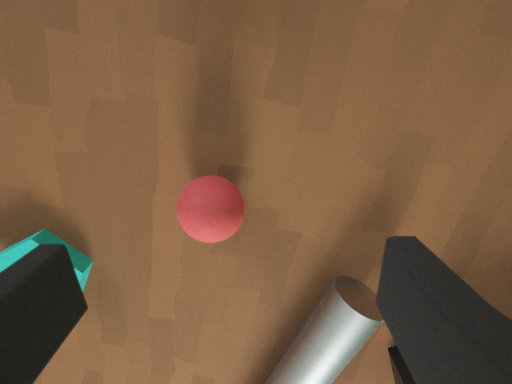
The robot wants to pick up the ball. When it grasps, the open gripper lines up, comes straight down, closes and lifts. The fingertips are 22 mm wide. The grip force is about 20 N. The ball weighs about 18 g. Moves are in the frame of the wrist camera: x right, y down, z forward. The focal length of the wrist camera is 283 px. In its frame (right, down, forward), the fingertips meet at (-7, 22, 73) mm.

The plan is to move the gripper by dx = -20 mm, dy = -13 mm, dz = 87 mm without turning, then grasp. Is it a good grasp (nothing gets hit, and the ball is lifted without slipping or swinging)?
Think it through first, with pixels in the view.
Open fingertips: (138, 208) and (275, 204)
Their height above the table: 22 mm
Way in: clear.
The fingers overlap it by 17 mm from their tips.
Width at the pads: 37 mm
Once gripped, the pads press on it about 10° from head-on.
Weight: about 18 g
Center of mass: (211, 208), 3 mm horizontally from the middle of where it's gripped
The pads can hold that.
Answer: Yes

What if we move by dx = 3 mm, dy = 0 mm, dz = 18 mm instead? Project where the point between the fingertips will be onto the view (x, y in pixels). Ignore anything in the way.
(242, 259)

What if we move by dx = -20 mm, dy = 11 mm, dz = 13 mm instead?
(164, 300)

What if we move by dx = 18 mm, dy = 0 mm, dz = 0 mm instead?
(296, 276)

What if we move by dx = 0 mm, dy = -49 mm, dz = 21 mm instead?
(233, 107)

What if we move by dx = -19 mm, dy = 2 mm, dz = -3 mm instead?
(149, 288)

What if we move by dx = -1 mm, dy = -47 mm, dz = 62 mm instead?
(238, 138)

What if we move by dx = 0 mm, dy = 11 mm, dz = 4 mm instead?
(228, 313)
